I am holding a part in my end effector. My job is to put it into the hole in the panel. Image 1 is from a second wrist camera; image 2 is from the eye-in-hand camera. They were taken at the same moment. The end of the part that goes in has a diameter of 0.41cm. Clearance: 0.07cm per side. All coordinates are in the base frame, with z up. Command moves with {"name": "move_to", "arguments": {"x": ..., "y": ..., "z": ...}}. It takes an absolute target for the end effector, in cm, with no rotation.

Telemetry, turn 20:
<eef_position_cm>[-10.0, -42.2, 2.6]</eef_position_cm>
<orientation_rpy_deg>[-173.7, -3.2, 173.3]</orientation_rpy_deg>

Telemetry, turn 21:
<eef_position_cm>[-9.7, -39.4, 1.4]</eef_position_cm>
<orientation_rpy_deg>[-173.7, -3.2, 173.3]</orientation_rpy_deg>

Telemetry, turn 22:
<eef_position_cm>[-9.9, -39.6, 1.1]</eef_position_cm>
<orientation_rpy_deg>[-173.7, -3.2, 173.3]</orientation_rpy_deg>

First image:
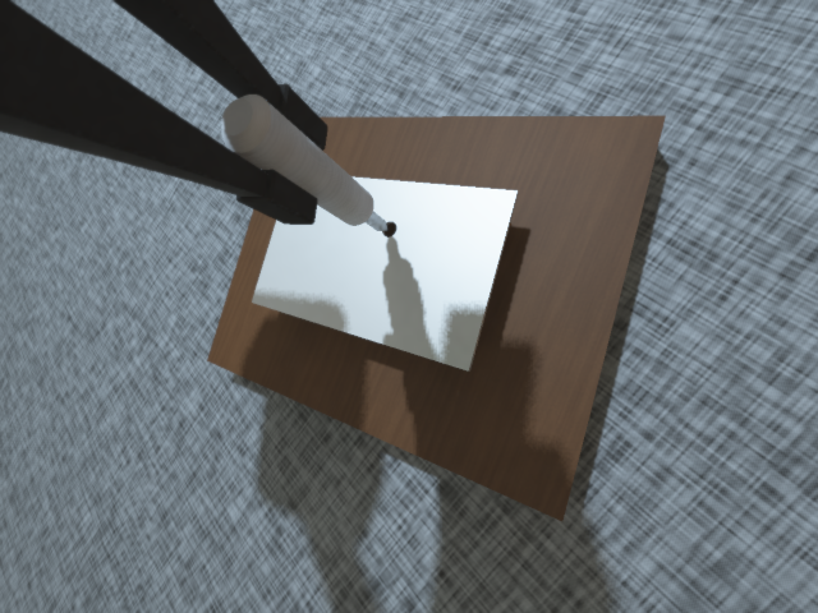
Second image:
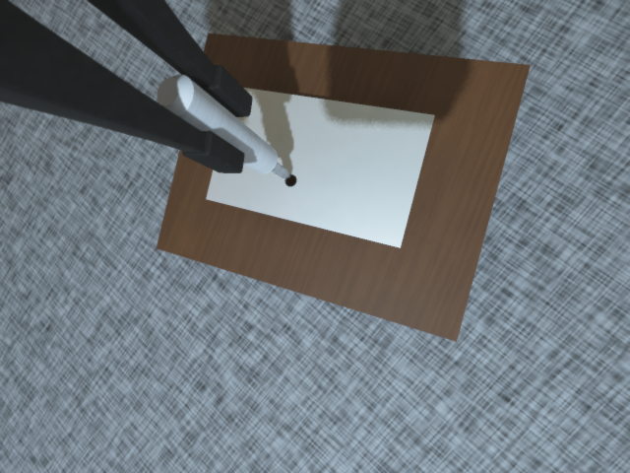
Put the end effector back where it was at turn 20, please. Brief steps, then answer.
Now at [-9.9, -39.6, 1.1]
Move by [-0.1, -2.6, 1.5]
x: -9.9 - 0.1 = -10.0
y: -39.6 - 2.6 = -42.2
z: 1.1 + 1.5 = 2.6
So: {"name": "move_to", "arguments": {"x": -10.0, "y": -42.2, "z": 2.6}}
